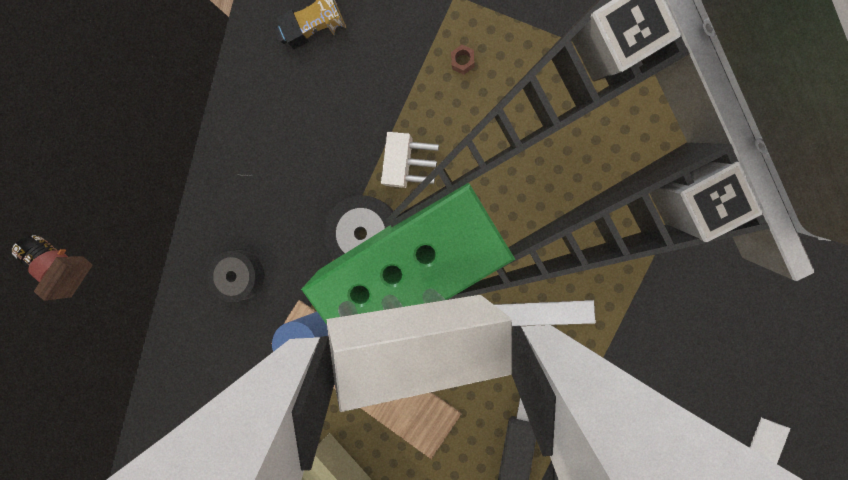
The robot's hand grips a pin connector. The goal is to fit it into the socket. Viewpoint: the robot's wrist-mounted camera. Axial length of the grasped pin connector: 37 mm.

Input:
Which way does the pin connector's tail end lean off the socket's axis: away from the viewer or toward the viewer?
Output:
toward
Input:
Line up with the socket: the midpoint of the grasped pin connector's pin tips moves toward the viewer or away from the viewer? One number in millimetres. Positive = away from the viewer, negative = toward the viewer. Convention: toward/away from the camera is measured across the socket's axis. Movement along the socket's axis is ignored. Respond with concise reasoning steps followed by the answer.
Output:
Leading end at [389, 302], socket at [392, 275]
Gap along the axis ≈ 10.4 mm
Pushed straight in, it lands at [392, 290]
Its miss has a component of 14.4 px away from the viewer
Scale that way ≈ 3.14 px/mm
Offset = 14.4 / 3.14 = 4.6 mm
=> -4.6
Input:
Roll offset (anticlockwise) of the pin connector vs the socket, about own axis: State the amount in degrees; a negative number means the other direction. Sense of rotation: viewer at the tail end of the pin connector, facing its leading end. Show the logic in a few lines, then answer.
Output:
Across its leading end, its midline runs from [338, 310] to [437, 295]
Matched to the socket, that would run from [347, 332] to [430, 273]
So it's rolled about 29° clockwise
=> -29
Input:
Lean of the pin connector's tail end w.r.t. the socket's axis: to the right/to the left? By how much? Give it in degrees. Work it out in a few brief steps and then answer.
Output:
Leading end at [389, 302]
30 mm back along its center line: [419, 348]
If it were straight, that would be at [377, 351]
The difference has a component of 40.5 px to the right
At about 4.64 px/mm, that's 40.5 / 4.64 = 8.7 mm
Its tail end leans asin(8.7 / 30) = 17° that way, so its leading end points to the left
=> right, 17°
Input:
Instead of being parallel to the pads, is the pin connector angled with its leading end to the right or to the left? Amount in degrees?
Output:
left, 15°
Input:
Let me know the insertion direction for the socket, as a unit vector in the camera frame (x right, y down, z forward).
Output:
[0.01, -0.21, 0.98]
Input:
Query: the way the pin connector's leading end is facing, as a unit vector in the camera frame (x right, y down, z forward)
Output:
[-0.29, -0.20, 0.94]
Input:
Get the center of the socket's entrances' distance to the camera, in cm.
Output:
13.1 cm
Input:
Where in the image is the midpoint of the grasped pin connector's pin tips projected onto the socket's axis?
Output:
[389, 286]
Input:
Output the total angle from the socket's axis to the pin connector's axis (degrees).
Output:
18°
